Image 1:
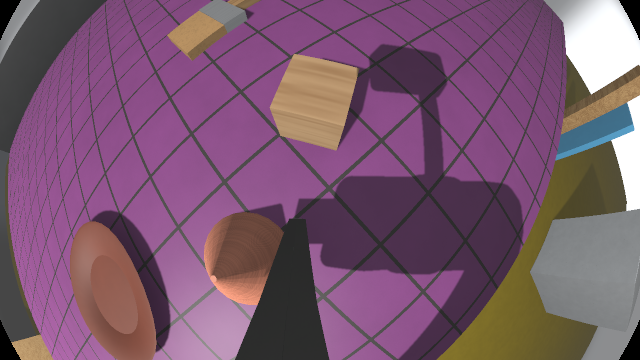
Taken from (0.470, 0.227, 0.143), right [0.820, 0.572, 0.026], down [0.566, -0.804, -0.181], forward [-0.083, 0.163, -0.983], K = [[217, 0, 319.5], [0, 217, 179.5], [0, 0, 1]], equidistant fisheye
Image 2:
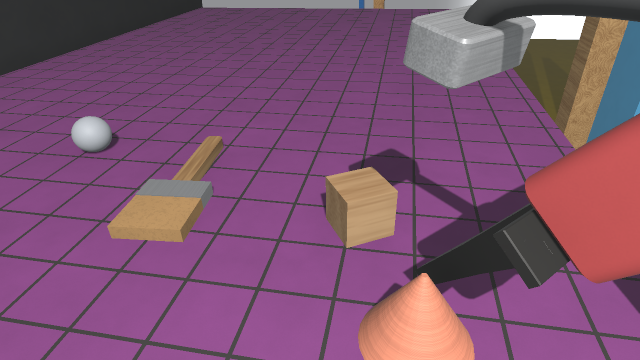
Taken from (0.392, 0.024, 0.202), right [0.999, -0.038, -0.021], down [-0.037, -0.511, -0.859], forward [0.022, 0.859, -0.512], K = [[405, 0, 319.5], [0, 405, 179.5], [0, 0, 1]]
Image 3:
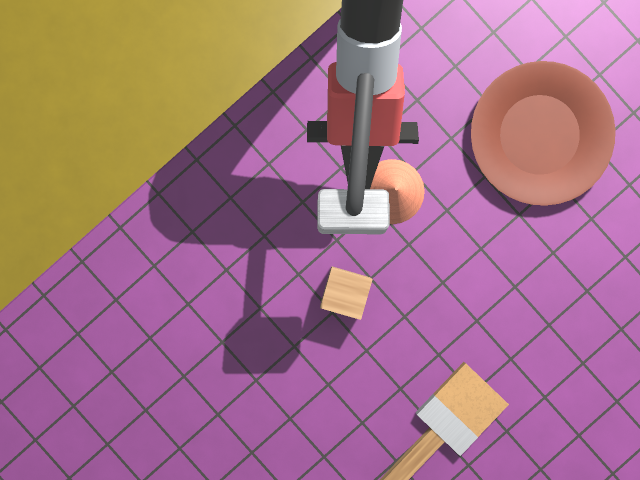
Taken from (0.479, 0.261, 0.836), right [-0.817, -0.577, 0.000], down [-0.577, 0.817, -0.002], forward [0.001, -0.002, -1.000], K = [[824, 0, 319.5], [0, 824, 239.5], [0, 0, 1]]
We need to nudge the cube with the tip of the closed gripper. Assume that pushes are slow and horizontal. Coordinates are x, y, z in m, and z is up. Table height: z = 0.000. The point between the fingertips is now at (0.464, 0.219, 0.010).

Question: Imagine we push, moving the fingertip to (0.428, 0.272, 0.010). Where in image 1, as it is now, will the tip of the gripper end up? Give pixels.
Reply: (301, 126)

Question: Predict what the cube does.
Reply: It slides, and turns clockwise by about 5° (seen from above).

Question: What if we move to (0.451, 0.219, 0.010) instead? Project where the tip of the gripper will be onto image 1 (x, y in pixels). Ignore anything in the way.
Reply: (281, 212)
